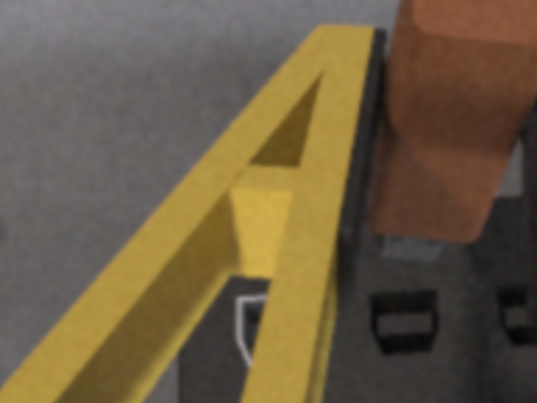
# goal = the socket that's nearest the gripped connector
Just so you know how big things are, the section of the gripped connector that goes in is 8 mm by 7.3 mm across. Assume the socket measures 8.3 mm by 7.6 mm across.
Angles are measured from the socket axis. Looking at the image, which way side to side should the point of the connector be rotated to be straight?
Right
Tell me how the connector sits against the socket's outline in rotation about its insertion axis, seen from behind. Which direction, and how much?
Clockwise, 8 degrees
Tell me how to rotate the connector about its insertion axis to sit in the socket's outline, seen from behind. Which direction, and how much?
Counterclockwise, 8 degrees
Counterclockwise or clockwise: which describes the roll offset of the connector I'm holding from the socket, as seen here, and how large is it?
Clockwise, 8°.
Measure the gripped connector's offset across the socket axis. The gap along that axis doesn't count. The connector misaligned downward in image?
No
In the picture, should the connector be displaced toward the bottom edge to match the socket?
Yes
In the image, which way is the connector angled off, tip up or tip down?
Tip down
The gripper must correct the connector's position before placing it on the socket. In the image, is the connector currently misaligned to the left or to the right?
To the right
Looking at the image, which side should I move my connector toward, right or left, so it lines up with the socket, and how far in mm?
Left, 1 mm
